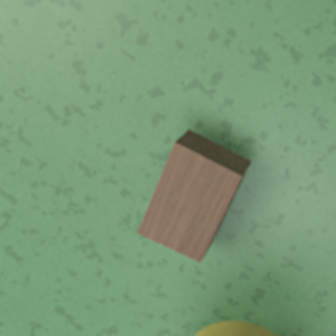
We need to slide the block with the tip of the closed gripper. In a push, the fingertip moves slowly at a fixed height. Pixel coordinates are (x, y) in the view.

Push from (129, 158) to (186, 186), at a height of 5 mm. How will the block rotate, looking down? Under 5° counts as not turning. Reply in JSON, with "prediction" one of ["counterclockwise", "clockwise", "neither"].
{"prediction": "neither"}
